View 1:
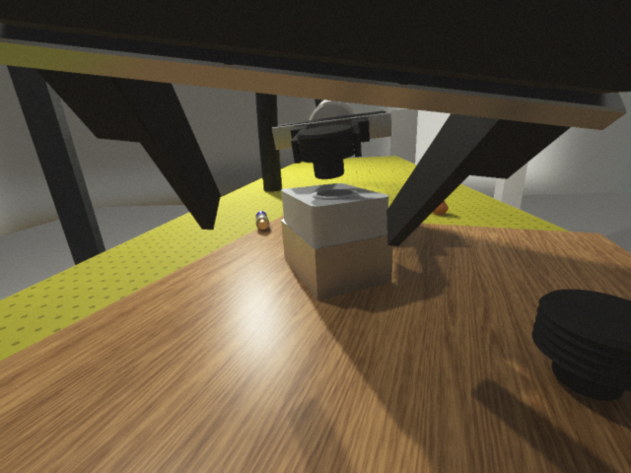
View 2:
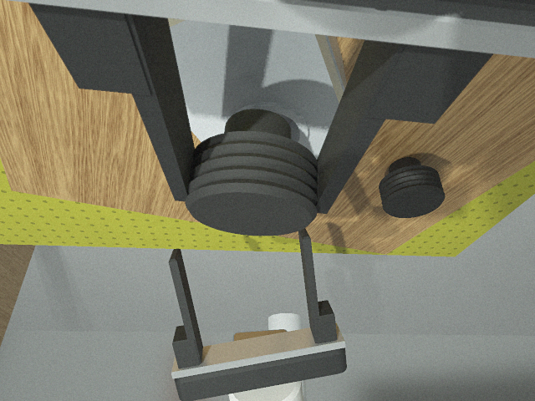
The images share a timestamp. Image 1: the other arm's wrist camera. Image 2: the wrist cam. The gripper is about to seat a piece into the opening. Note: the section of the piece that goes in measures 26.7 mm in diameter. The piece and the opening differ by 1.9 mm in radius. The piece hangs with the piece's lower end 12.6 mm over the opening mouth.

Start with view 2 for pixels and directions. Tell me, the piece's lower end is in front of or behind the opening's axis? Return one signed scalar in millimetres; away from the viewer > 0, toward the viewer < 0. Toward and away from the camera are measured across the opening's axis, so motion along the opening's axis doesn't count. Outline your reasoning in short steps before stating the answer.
View 2: leading end at (258, 128), opening at (267, 136)
View 1: leading end at (329, 175), opening at (334, 192)
Let g be the gap along the axis, d the offset away from view 2's camera, and s the offset to the right in view 2
s ≈ -3.7 mm
In view 2 it looks -3.1 mm out along the axis: 0.74 g + 0.67 d + 0.01 s = -3.1
In view 1 it looks 15.7 mm out along the axis: 0.98 g - 0.18 d = 15.7
Solving: g = 12.6 mm, d = -18.5 mm
So: -18.5

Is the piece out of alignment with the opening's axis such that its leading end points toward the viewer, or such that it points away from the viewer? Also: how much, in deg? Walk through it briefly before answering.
Leading end at (258, 128)
30 mm back along its center line: (252, 196)
If it were straight, that would be at (258, 190)
The difference has a component of 7.3 px away from the viewer
At about 1.51 px/mm, that's 7.3 / 1.51 = 4.8 mm
Its rear end leans asin(4.8 / 30) = 9° that way, so its leading end points toward the viewer
So: Toward, 9 degrees

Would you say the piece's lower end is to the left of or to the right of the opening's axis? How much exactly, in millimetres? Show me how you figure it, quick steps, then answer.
Leading end at (258, 128), opening at (267, 136)
Gap along the axis ≈ 12.6 mm
Pushed straight in, it lands at (258, 106)
Its miss has a component of 8.3 px to the left
Scale that way ≈ 2.27 px/mm
Offset = 8.3 / 2.27 = 3.7 mm
So: Left, 3.7 mm

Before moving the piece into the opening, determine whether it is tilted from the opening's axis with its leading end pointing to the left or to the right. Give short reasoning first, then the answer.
Leading end at (258, 128)
30 mm back along its center line: (252, 196)
If it were straight, that would be at (258, 190)
The difference has a component of 5.9 px to the left
At about 2.74 px/mm, that's 5.9 / 2.74 = 2.2 mm
Its rear end leans asin(2.2 / 30) = 4° that way, so its leading end points to the right
So: Right

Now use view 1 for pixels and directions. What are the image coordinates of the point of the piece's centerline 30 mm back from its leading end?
(325, 139)

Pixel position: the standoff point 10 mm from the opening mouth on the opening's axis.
(334, 180)

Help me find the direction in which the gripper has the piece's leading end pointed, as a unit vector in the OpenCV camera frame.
[0.13, 0.88, 0.46]

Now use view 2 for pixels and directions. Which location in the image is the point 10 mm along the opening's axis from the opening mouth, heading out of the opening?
(267, 153)

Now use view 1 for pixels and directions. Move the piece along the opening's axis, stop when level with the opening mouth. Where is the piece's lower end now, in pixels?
(330, 189)

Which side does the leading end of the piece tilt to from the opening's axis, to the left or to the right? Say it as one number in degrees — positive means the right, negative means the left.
4

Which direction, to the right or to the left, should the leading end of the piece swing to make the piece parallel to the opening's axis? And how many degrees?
Left, 4 degrees
